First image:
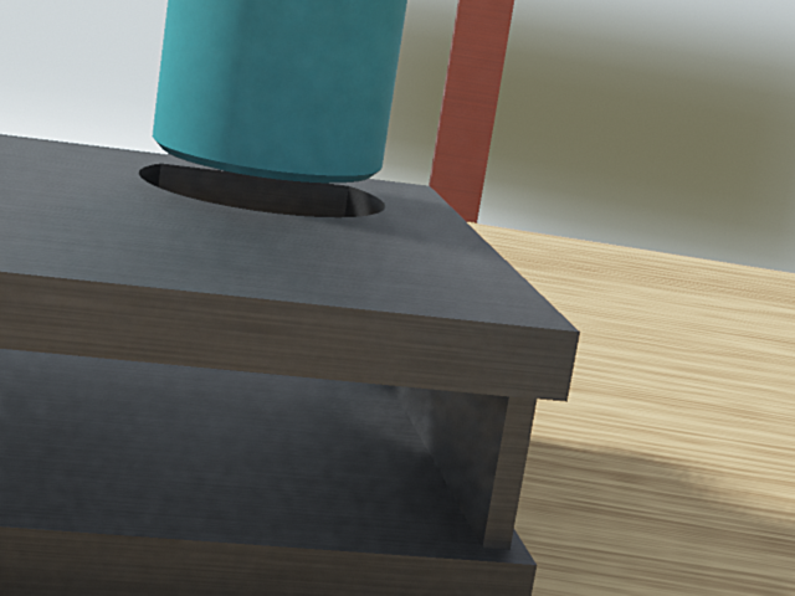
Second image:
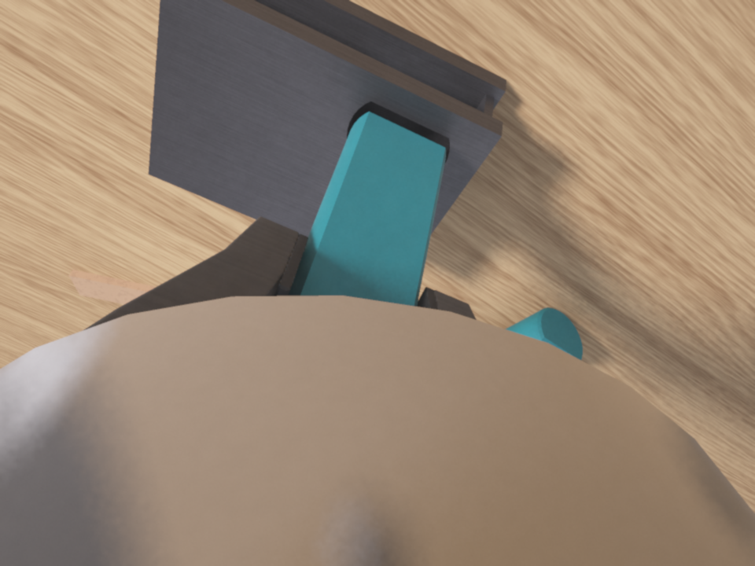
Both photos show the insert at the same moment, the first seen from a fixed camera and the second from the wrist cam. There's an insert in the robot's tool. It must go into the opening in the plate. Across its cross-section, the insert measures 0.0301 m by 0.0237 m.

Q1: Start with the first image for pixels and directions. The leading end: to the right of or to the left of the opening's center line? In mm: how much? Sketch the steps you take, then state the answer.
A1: Leading end at [266, 159], opening at [263, 188]
Gap along the axis ≈ 3.6 mm
Pushed straight in, it lands at [263, 186]
Its miss has a component of 0.3 px left
Scale that way ≈ 7.68 px/mm
Offset = 0.3 / 7.68 = 0.0 mm
Final answer: 0.0 mm

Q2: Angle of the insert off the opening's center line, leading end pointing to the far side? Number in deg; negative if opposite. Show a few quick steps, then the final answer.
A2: Leading end at [266, 159]
10 mm back along its center line: [276, 83]
If it were straight, that would be at [277, 83]
The difference has a component of 0.0 px to the near side
At about 0.87 px/mm, that's 0.0 / 0.87 = 0.0 mm
Its back end leans asin(0.0 / 10) = 0° that way
Final answer: 0
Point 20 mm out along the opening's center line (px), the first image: [283, 35]
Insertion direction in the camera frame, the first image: [-0.15, 0.96, 0.23]
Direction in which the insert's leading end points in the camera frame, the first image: [-0.15, 0.96, 0.23]
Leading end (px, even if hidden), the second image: [397, 148]
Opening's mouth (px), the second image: [397, 144]
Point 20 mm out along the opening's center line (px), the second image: [385, 184]
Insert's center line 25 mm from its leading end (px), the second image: [381, 202]
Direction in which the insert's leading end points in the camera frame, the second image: [0.20, -0.75, 0.63]
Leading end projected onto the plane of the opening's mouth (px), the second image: [399, 141]

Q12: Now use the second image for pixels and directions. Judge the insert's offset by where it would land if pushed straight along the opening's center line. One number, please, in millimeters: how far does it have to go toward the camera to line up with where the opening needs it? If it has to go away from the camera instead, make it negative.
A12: -0.9 mm
